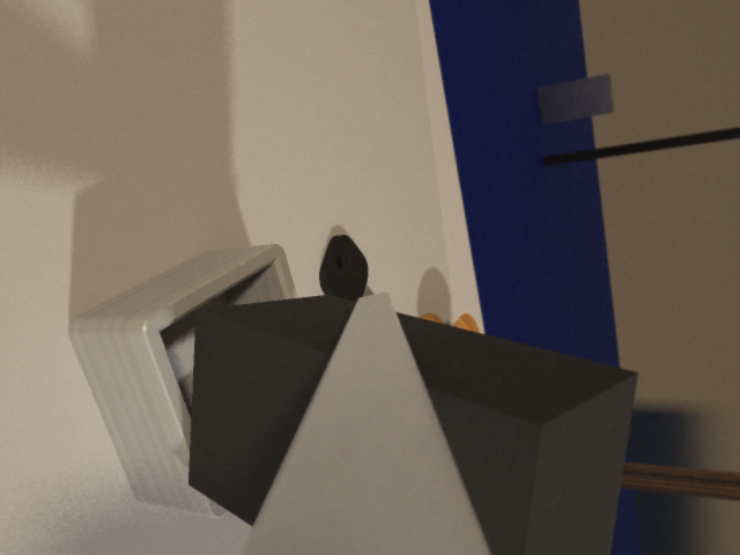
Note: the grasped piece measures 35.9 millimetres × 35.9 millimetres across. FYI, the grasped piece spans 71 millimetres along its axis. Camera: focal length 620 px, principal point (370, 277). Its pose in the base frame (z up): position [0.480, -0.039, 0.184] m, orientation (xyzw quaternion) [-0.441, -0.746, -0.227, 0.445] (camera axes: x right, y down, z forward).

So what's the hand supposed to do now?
Tilt the grasped piece's tail end 14° up in the image and 8° farther from the camera, pivoting on its tip. Turn it 18° counterclockwise, as seen from its tail end. Shift the grasped piece 2.5 mm up in the image and 4.2 mm farther from the camera. Then slide it straight in.
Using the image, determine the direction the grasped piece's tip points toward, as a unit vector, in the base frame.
[-0.27, 0.04, -0.96]
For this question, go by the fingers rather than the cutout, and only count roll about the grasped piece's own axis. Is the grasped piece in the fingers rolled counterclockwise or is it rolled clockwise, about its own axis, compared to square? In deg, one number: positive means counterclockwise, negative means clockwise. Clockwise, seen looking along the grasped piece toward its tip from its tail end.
-19
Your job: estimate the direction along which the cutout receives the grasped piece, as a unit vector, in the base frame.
[0.00, 0.00, -1.00]
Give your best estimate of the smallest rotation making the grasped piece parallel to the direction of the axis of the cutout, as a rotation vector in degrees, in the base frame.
[-2, -16, 0]
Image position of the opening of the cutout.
(252, 370)
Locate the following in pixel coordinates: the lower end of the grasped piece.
(263, 382)
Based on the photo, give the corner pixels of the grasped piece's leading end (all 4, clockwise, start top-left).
(195, 309), (327, 294), (316, 438), (188, 484)
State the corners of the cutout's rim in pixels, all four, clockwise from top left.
(163, 331), (277, 261), (317, 399), (222, 496)
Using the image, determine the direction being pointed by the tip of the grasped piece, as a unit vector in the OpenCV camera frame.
[-0.76, -0.16, 0.63]
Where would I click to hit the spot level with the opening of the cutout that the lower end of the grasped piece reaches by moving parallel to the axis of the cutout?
(238, 381)
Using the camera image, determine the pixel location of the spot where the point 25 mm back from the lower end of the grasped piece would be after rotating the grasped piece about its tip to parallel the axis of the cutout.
(361, 385)
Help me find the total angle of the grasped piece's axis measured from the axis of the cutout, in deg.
16
